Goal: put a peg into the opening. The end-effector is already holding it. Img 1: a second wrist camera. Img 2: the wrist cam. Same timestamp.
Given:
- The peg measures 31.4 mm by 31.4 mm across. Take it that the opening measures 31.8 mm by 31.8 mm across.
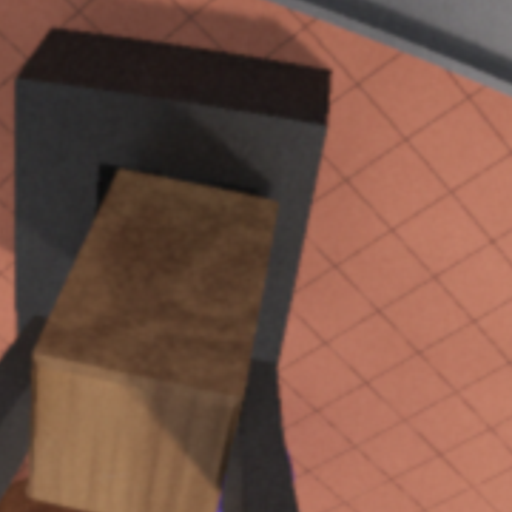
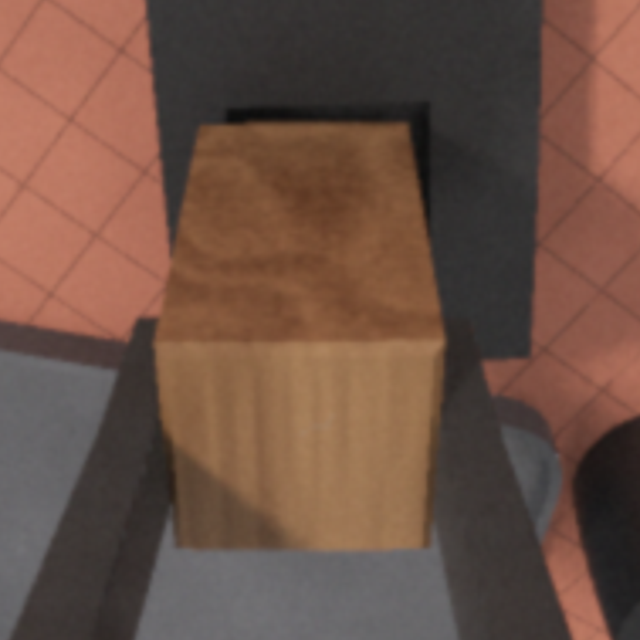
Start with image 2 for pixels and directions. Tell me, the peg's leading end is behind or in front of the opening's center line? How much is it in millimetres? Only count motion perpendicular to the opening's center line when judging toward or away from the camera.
behind, 1.2 mm
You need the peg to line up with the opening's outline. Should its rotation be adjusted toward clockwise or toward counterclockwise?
It should be adjusted toward counterclockwise.
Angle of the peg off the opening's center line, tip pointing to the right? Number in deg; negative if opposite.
-1.3
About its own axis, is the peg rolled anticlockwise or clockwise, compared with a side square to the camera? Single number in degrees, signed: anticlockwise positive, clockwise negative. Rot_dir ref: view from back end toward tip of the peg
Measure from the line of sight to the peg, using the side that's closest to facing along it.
1.4
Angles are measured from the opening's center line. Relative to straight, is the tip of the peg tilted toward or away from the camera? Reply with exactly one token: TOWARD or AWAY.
TOWARD
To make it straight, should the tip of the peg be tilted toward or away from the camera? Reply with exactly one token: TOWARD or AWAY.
AWAY
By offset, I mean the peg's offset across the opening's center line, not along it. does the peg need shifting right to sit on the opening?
yes
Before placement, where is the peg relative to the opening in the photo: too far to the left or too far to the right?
It's too far to the left.
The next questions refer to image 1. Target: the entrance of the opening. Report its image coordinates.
[170, 241]
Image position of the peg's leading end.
[188, 249]
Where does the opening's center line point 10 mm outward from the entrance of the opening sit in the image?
[162, 269]
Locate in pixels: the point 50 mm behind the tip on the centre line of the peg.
[138, 412]
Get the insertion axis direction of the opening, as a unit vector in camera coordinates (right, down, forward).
[0.10, -0.65, 0.75]
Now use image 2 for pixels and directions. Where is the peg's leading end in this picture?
[304, 211]
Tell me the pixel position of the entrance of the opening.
[330, 198]
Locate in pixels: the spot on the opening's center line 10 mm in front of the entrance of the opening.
[330, 226]
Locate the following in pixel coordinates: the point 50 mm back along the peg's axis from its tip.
[301, 404]
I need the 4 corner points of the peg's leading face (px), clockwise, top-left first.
[208, 128], [398, 127], [394, 289], [217, 290]
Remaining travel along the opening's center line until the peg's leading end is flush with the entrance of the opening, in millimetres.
2.9 mm
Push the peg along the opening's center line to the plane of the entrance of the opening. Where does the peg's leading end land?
[305, 203]
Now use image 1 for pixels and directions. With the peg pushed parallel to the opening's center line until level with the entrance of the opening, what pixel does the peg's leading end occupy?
[190, 241]
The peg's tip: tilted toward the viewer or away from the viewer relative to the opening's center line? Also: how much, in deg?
away, 2.1°
